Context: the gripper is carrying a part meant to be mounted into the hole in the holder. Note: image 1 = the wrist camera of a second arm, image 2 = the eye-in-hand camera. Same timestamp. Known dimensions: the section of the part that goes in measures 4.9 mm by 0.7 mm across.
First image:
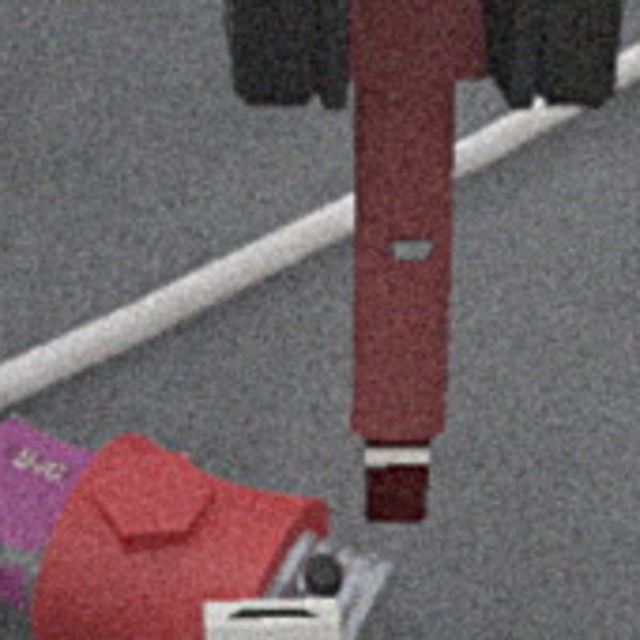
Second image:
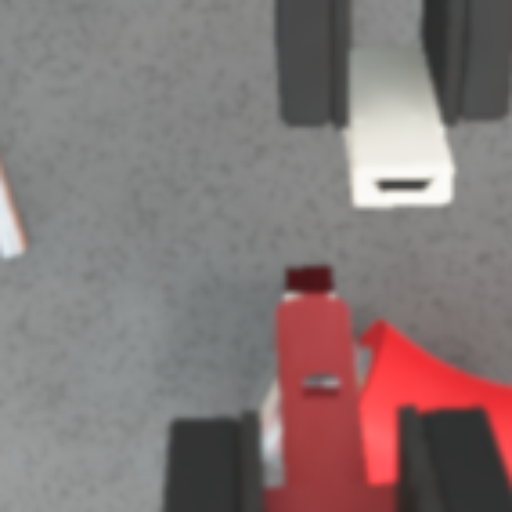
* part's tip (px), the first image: (394, 521)
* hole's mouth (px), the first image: (272, 612)
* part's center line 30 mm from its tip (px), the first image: (405, 126)
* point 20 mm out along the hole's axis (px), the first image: (269, 342)
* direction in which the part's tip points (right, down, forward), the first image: [0.02, 0.92, 0.39]
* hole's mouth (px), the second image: (403, 185)
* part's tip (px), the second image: (308, 268)
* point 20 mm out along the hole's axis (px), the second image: (428, 317)
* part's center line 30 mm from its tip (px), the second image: (326, 476)
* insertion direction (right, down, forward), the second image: [-0.01, -0.57, 0.82]
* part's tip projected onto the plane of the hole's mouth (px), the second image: (305, 241)
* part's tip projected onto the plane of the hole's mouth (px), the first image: (393, 574)
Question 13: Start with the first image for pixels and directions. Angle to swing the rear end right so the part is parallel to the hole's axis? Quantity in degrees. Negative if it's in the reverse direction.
-1
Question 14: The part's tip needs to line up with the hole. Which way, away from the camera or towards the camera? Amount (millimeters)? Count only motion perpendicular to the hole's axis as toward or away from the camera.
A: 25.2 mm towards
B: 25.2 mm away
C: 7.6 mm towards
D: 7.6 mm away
C
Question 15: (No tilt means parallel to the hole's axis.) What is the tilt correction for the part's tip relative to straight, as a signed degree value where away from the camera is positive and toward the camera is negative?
-4°
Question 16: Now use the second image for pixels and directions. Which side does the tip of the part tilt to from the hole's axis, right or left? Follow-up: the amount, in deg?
0 degrees
